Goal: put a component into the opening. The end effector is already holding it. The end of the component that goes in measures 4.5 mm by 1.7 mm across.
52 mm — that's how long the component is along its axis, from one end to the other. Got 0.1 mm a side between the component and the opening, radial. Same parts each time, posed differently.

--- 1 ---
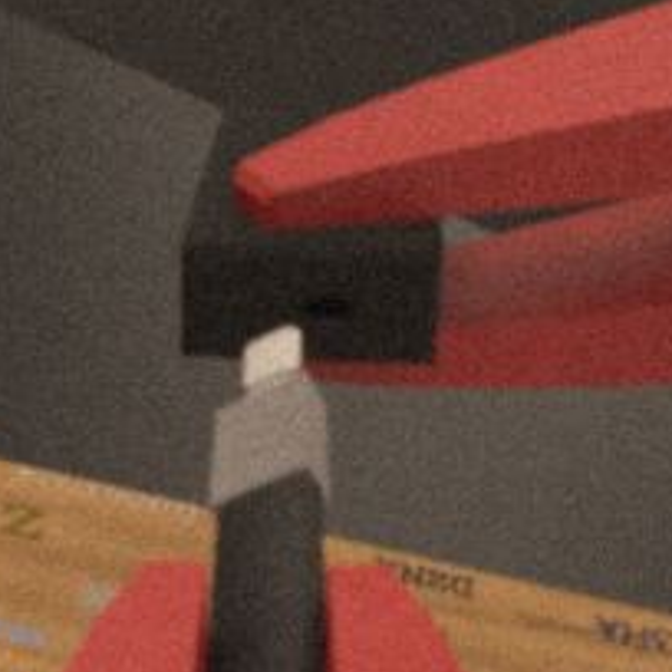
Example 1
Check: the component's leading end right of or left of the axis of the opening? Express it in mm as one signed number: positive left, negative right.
3.6
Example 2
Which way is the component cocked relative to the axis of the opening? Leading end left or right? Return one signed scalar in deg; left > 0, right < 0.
3.5
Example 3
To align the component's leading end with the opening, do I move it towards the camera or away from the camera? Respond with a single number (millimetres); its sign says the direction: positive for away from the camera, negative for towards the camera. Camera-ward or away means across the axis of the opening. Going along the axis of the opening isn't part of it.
3.2
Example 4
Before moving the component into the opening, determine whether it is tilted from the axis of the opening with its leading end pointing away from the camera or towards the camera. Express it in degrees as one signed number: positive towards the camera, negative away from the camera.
0.2
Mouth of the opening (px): (324, 309)
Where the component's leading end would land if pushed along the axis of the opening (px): (286, 268)
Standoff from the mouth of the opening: 16.0 mm

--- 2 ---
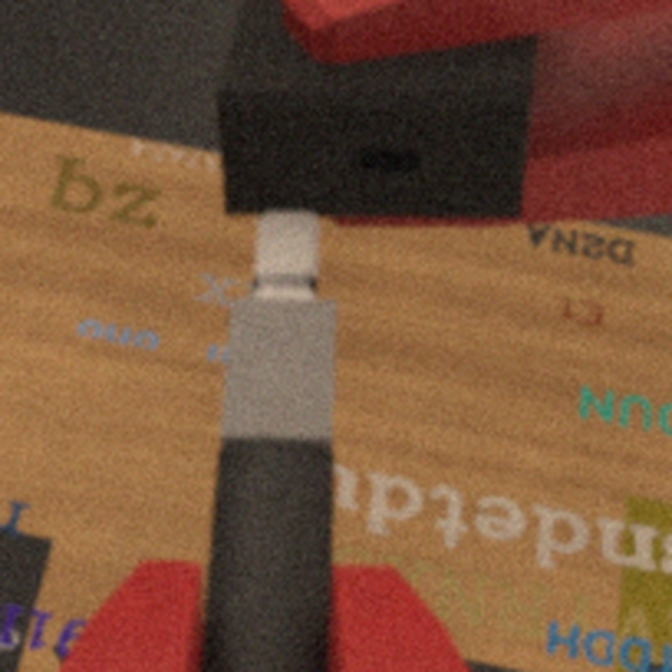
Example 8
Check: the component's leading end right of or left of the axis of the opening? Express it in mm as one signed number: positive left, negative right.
6.1
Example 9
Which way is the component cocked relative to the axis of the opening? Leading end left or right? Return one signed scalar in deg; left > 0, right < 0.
6.0
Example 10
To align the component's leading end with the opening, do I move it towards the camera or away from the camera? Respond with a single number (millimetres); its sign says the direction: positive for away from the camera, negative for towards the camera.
-4.6
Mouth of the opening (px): (387, 163)
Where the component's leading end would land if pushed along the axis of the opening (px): (293, 202)
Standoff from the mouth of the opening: 2.6 mm

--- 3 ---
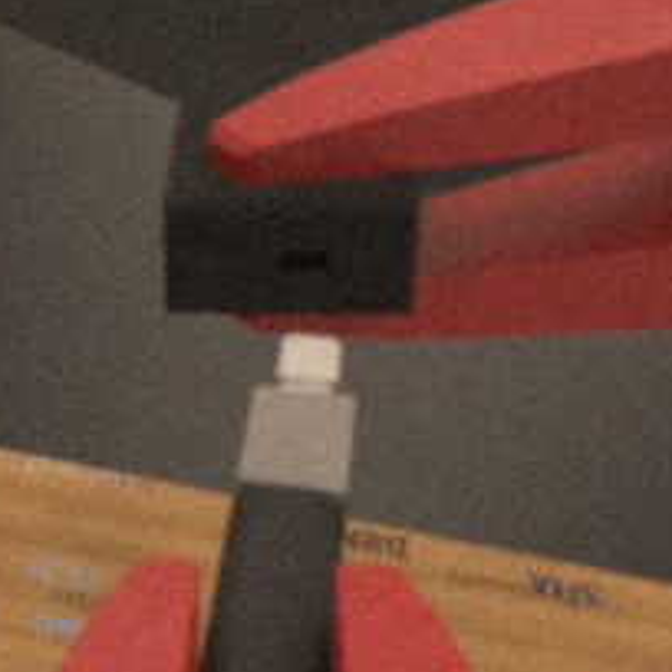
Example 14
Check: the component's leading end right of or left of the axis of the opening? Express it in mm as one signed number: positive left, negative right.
-0.5
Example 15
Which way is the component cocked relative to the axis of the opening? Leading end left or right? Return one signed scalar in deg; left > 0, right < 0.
-3.7
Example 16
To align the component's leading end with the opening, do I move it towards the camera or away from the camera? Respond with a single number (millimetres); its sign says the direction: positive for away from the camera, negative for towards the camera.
1.5
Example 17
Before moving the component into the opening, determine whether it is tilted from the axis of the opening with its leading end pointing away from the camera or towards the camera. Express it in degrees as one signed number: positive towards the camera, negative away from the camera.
-0.3
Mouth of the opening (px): (305, 262)
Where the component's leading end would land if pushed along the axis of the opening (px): (310, 245)
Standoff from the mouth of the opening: 21.2 mm

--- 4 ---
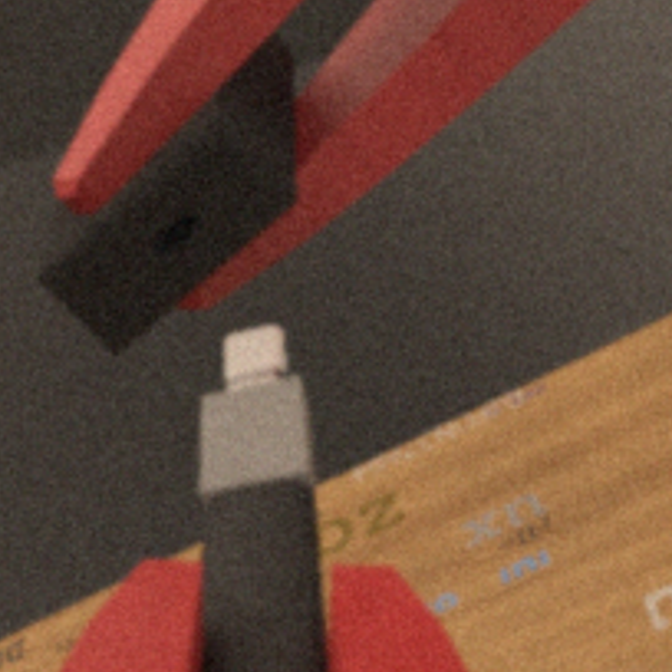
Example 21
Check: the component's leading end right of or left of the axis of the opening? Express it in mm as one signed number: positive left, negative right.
-7.0
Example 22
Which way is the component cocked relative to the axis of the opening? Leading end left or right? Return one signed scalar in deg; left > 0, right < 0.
1.2
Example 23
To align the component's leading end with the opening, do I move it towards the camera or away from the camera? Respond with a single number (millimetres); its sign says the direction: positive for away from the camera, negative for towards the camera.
1.4
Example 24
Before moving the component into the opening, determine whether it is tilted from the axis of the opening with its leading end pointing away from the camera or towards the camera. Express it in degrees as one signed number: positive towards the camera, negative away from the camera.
-1.1
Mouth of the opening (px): (176, 236)
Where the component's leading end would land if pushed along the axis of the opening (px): (256, 224)
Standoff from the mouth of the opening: 23.2 mm

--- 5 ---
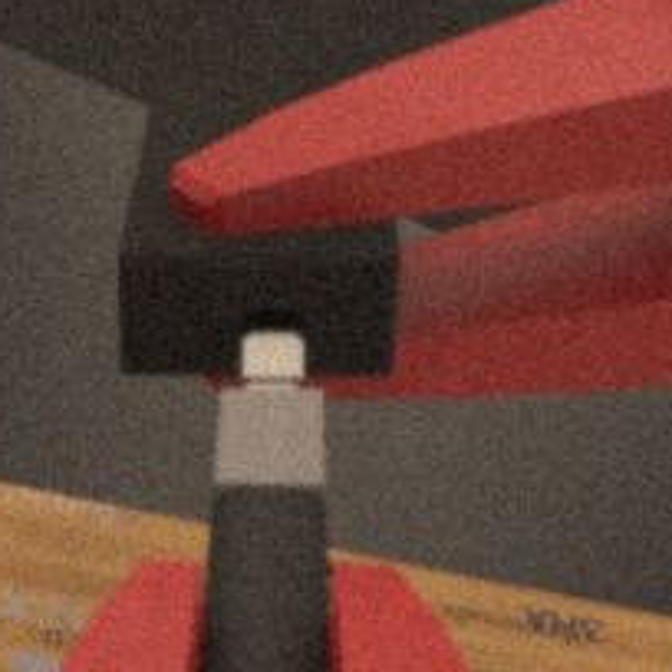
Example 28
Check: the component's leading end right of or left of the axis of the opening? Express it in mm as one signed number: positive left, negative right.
0.0
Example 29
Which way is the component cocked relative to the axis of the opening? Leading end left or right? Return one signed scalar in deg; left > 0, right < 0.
0.0
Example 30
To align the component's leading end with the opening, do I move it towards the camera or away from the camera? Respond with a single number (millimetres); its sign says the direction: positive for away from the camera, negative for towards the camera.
0.0
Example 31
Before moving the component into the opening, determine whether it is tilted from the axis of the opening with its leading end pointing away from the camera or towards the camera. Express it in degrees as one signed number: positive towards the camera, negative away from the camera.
0.0
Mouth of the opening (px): (273, 321)
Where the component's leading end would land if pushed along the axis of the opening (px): (273, 321)
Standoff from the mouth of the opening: 4.3 mm

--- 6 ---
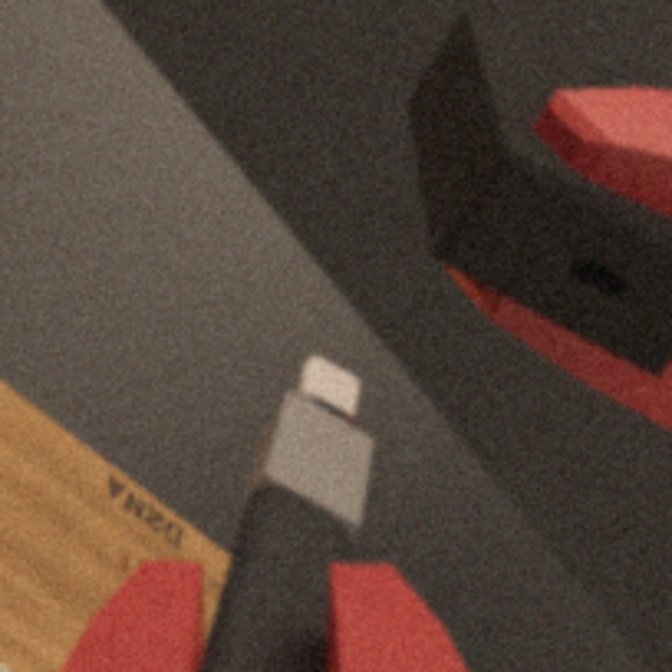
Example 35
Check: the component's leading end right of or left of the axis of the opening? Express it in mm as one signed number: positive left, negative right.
21.4
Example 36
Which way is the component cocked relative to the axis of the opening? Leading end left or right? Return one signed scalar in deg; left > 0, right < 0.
-4.7
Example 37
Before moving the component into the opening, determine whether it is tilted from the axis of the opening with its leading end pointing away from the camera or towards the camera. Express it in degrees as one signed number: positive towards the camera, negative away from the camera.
-4.7
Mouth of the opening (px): (599, 279)
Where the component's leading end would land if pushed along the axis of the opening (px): (329, 313)
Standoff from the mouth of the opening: 12.2 mm

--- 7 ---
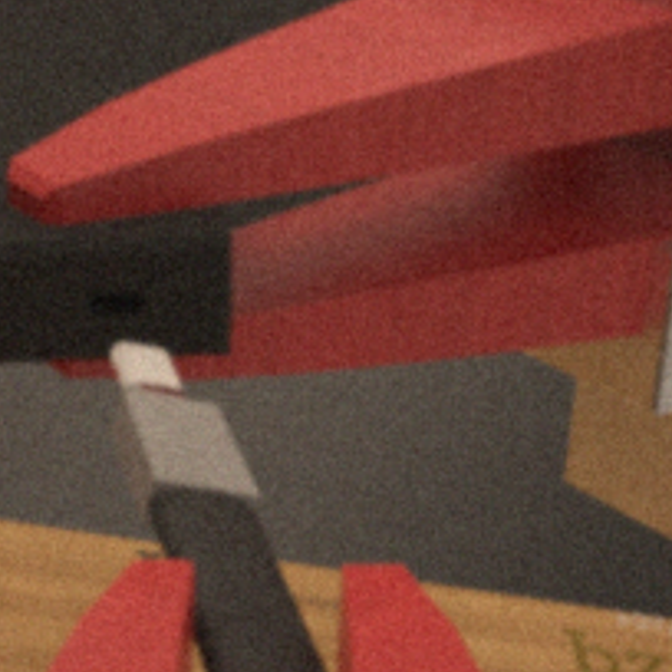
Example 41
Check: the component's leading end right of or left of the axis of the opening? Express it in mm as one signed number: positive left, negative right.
-1.6
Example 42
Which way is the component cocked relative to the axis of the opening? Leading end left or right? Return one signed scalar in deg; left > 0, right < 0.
7.0
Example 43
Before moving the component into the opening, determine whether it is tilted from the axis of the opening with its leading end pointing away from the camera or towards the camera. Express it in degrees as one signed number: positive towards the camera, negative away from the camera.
0.0
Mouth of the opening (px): (115, 305)
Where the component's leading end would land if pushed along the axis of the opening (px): (134, 305)
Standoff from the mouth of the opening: 10.2 mm

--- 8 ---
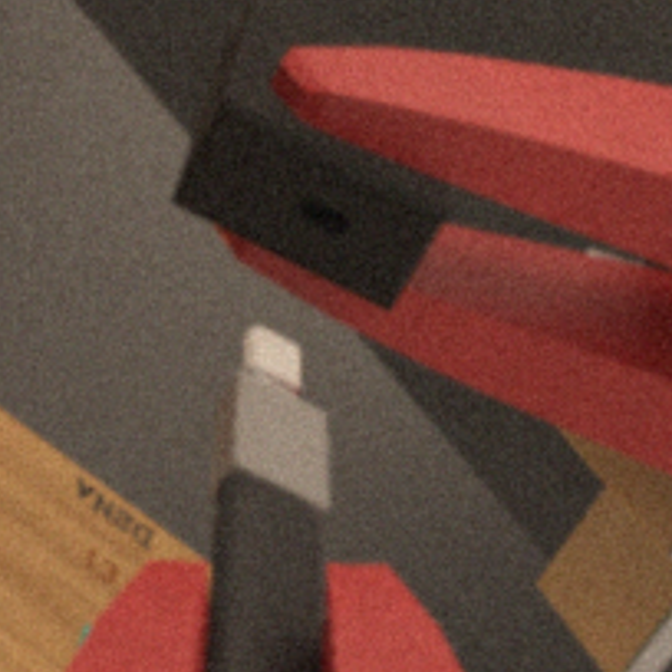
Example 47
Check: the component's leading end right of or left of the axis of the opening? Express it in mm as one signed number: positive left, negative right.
2.6
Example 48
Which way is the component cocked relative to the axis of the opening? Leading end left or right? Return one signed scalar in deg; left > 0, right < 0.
2.8
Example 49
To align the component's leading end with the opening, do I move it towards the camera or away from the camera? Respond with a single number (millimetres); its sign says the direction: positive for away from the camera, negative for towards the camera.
-2.5
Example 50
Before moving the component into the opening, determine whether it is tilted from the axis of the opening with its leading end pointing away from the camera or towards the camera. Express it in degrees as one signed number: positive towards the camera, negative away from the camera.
1.2
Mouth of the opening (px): (322, 218)
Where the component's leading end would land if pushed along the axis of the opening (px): (288, 242)
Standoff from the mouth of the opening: 23.3 mm
